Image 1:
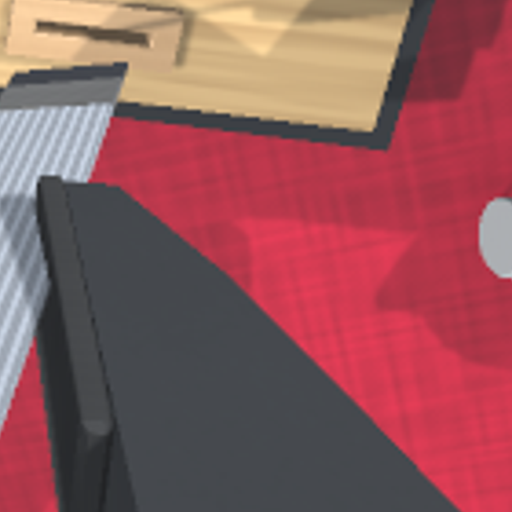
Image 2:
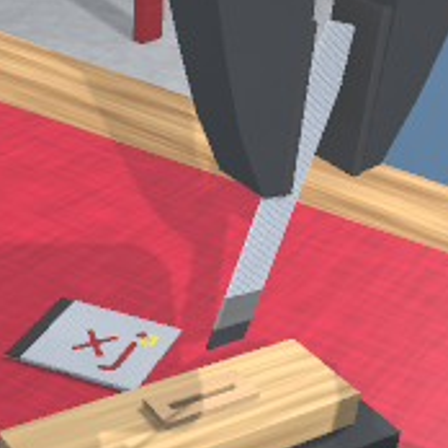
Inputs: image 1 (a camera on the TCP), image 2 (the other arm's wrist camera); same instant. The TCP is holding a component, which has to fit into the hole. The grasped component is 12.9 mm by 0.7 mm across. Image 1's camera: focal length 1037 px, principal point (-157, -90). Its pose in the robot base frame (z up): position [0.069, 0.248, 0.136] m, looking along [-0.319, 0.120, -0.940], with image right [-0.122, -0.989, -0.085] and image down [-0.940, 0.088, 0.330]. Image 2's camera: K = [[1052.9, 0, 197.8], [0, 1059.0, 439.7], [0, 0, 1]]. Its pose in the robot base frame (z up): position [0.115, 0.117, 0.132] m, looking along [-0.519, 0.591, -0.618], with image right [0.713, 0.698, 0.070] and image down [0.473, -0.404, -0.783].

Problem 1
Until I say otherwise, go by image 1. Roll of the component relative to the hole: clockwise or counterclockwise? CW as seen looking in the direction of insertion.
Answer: Counterclockwise
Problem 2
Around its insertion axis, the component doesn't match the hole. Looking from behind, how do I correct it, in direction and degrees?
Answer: Clockwise by 22°
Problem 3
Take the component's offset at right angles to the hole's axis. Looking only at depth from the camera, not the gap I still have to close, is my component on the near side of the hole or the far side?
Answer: It's on the near side.
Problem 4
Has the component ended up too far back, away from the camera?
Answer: No
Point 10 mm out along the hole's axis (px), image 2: (206, 349)
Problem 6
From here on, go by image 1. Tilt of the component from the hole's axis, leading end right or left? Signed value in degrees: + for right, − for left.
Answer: 16
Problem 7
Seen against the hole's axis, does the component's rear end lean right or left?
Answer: Left
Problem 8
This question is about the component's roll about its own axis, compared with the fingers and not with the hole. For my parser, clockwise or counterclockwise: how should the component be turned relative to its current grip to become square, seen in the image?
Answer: clockwise
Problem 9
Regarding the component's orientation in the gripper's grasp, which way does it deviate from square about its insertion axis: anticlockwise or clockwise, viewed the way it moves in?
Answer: Anticlockwise
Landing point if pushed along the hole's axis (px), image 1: (60, 30)
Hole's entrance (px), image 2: (202, 395)
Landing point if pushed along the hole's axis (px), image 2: (220, 389)
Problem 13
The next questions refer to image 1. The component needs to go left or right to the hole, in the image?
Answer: Right
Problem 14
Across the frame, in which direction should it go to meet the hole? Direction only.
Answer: right
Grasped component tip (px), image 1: (70, 69)
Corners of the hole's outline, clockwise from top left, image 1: (37, 21), (152, 35), (150, 47), (35, 33)
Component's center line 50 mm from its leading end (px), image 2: (331, 62)
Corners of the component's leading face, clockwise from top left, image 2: (205, 348), (240, 336), (243, 338), (208, 350)
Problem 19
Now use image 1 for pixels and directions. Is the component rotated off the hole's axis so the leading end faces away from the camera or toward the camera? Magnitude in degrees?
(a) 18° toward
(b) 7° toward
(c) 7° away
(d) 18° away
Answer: c
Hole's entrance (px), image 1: (93, 34)
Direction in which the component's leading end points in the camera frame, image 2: [-0.32, 0.84, 0.44]
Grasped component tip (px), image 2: (225, 343)
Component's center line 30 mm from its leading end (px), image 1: (3, 213)
